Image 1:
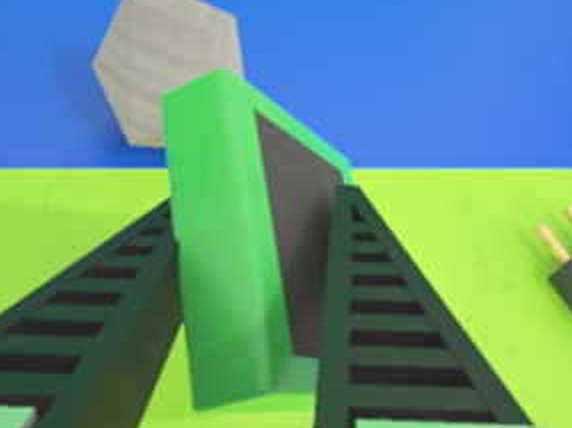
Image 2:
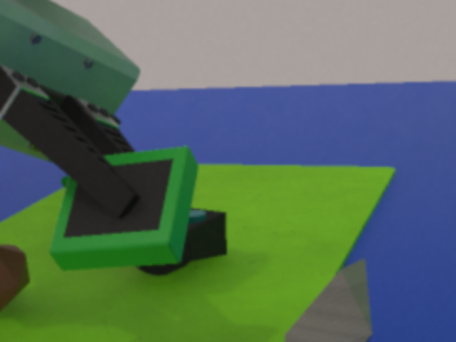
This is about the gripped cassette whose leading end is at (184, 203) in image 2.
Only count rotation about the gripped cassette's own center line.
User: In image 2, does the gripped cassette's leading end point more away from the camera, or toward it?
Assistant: toward
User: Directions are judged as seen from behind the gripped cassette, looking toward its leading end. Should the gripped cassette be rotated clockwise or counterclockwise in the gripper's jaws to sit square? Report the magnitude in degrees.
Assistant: 25° clockwise
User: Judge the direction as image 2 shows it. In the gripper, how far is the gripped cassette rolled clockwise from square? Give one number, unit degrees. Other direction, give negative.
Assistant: 25
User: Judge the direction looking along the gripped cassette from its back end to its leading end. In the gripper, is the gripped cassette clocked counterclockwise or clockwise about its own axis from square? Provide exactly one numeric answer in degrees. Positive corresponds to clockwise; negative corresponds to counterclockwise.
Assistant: -25
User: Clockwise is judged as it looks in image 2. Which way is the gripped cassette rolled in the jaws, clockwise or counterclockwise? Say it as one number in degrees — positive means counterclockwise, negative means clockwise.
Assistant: -25
